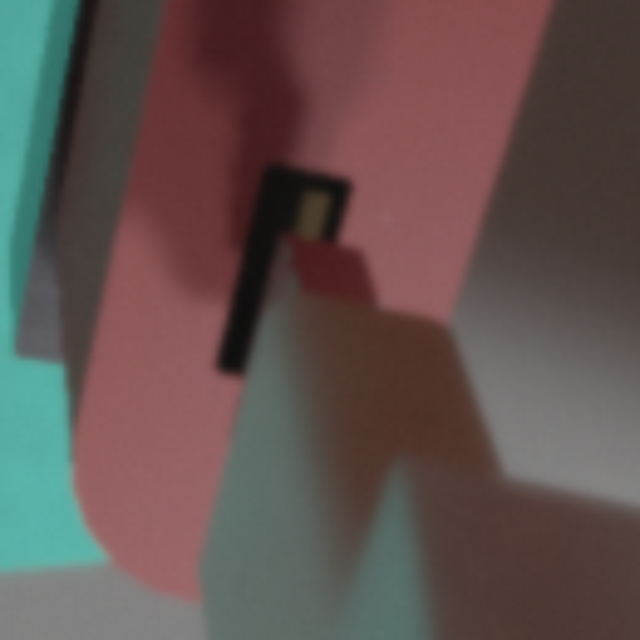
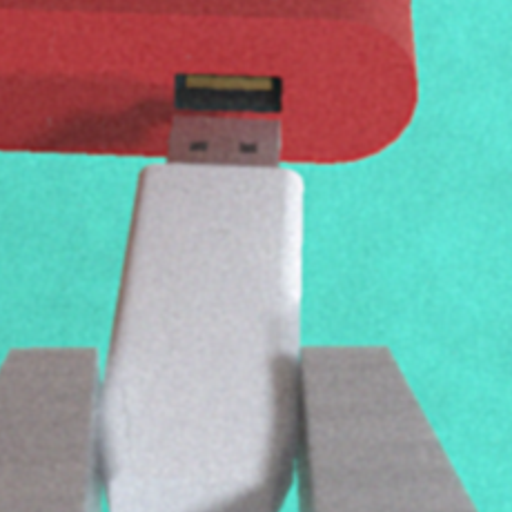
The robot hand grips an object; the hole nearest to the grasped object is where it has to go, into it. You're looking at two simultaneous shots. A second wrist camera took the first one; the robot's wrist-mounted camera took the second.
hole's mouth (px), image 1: (282, 278)
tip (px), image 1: (294, 345)
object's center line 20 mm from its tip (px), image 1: (342, 545)
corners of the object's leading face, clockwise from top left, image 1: (281, 230), (365, 247), (305, 452), (227, 438)
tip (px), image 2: (226, 133)
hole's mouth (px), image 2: (228, 93)
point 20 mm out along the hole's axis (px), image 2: (218, 200)
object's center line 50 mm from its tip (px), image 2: (193, 481)
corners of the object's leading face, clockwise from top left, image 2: (171, 114), (281, 118), (279, 152), (172, 148)
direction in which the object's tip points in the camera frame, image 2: [0.08, -0.67, 0.74]
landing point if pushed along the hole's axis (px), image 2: (229, 94)
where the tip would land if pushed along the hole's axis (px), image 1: (278, 281)

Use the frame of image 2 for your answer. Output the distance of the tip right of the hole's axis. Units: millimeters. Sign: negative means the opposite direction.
0

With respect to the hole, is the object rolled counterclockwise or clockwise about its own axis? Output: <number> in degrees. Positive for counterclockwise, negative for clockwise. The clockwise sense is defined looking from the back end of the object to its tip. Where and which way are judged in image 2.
0

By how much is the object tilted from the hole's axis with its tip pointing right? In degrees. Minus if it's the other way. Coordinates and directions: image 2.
0

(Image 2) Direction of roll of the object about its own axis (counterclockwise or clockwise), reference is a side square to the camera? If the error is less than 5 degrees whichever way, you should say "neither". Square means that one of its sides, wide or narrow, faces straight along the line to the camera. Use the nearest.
neither
